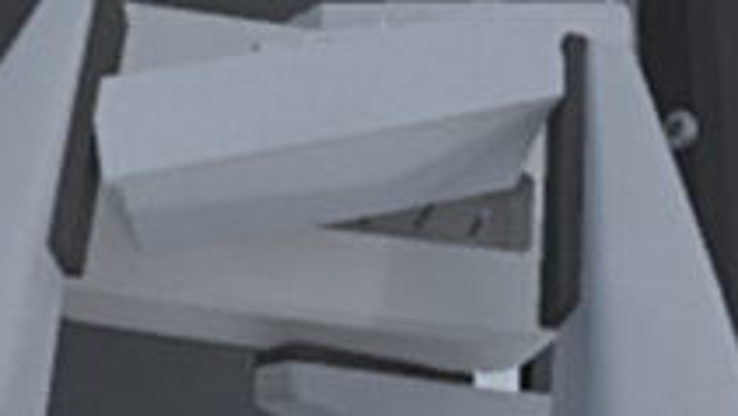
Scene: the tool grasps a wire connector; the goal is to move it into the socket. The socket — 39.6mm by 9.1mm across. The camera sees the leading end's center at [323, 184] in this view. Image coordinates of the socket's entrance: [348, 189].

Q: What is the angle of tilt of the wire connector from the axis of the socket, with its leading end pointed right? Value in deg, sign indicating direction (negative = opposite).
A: 5
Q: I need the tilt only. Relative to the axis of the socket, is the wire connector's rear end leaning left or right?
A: Left
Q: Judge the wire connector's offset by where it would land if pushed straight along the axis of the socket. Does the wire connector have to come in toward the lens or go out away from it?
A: out
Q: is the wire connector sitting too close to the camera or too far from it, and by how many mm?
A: too close to the camera, 1.2 mm
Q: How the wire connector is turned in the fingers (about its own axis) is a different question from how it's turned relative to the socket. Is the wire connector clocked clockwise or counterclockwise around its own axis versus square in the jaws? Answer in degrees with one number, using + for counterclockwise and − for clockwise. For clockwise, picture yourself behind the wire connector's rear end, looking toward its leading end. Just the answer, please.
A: 18
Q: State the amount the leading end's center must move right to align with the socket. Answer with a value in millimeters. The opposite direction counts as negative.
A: 2.5
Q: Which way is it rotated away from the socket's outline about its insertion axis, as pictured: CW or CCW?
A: CCW
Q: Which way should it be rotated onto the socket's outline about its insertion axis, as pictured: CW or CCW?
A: CW
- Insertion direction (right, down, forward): [-0.16, 0.45, 0.88]
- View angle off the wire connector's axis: 20°
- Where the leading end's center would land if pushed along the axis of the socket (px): [321, 191]
